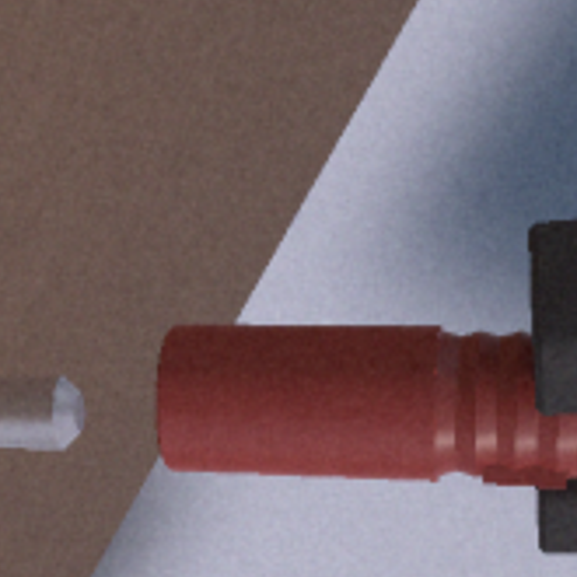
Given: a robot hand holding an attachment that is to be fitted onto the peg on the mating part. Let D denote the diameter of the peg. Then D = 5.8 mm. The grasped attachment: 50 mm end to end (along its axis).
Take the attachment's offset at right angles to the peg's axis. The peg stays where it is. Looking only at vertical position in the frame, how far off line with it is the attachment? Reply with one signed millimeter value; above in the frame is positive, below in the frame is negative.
+1.2 mm

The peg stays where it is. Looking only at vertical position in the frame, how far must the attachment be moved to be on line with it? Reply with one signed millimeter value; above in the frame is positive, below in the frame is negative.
-1.2 mm

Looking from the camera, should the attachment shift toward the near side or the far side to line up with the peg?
Near side

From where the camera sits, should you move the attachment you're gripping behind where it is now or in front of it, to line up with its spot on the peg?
In front

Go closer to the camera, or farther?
Closer.
